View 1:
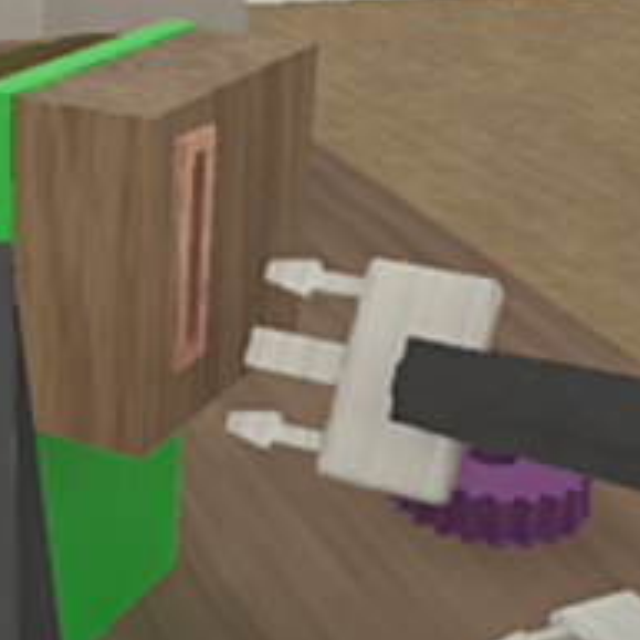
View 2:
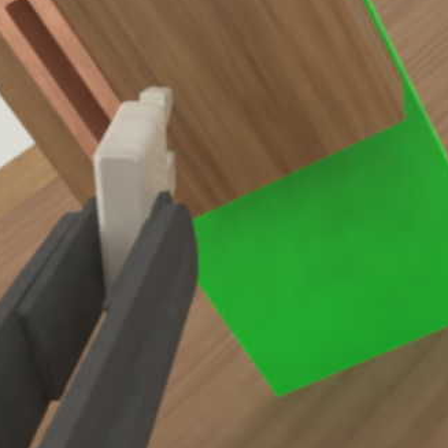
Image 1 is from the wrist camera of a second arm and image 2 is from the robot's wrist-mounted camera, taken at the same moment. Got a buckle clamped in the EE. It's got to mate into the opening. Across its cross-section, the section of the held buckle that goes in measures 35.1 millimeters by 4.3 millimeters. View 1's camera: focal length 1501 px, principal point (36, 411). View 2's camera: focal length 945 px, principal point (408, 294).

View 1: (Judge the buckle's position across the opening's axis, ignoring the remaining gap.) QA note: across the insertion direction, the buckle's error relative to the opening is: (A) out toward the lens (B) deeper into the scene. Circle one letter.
B
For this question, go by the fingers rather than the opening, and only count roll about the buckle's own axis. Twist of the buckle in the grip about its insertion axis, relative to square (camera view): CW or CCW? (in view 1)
CW
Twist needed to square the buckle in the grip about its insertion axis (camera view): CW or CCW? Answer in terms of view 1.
CCW
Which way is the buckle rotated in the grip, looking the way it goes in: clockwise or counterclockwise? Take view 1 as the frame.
clockwise
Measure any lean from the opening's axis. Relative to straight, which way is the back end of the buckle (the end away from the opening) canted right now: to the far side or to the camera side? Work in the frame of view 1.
Far side
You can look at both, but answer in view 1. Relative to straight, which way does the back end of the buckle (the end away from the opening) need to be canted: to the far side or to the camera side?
Camera side
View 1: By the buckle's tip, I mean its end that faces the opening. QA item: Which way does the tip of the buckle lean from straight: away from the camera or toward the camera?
The tip leans 2.5° toward the camera.
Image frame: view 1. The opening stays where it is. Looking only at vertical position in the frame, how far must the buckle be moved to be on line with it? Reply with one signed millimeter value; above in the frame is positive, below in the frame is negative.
+14 mm
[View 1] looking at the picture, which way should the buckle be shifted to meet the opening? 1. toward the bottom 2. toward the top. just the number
2
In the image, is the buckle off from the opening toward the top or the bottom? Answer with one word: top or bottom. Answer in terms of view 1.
bottom
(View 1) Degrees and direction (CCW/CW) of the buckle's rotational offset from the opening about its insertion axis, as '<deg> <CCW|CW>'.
30.3 CW
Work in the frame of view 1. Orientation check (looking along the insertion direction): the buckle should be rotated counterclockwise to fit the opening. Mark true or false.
True
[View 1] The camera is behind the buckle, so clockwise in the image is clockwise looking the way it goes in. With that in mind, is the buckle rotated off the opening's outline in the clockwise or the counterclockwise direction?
It's rotated off in the clockwise direction.
